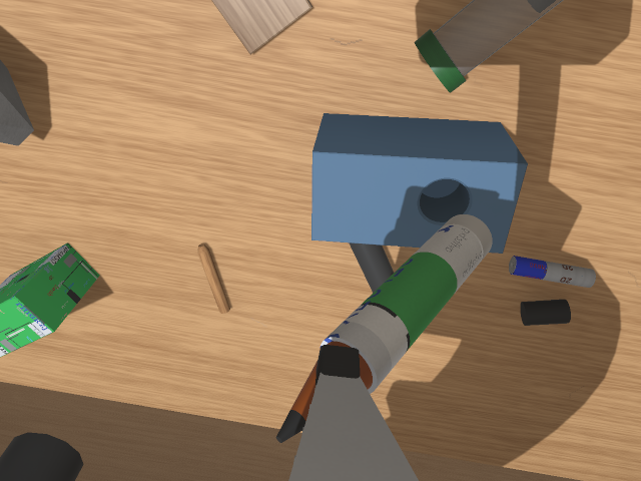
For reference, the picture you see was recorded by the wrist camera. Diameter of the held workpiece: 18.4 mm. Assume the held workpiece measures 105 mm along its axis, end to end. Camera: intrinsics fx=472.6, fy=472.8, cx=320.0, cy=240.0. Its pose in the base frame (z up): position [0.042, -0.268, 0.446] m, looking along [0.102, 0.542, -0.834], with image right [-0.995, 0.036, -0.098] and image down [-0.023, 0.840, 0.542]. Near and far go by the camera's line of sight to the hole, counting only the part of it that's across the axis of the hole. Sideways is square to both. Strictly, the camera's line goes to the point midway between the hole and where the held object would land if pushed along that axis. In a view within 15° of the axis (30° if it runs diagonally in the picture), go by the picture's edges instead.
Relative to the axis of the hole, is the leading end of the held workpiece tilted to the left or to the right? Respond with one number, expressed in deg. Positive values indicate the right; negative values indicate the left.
30
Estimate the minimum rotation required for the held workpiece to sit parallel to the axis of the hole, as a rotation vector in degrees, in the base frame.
[0, -32, 0]
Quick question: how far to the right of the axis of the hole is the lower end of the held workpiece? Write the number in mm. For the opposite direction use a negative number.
5.4
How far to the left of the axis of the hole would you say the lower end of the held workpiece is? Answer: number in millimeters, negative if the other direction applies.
-5.4
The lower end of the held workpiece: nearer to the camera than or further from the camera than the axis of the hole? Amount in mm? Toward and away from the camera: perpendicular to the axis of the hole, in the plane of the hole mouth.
further, 2.7 mm
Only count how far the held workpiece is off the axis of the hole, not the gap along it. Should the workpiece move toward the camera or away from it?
toward
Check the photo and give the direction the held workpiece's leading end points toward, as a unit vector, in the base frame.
[-0.53, 0.00, -0.85]
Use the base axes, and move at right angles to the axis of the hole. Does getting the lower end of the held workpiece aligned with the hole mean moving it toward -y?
yes
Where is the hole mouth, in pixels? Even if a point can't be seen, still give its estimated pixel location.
(444, 202)
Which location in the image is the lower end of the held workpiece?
(468, 235)
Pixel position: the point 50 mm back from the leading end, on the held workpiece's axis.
(401, 308)
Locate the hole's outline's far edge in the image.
(450, 222)
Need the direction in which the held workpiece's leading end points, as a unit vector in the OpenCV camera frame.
[0.61, -0.45, 0.65]
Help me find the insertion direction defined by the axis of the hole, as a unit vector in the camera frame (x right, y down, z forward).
[0.10, -0.54, 0.83]
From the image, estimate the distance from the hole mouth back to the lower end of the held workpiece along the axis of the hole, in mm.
24.5 mm
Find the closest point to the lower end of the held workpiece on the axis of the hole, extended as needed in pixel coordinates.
(452, 233)
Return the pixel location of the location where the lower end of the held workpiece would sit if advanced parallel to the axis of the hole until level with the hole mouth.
(459, 204)
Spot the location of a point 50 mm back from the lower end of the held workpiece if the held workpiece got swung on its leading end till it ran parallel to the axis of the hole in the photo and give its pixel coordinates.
(497, 329)
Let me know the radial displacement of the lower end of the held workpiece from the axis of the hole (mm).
6.0 mm
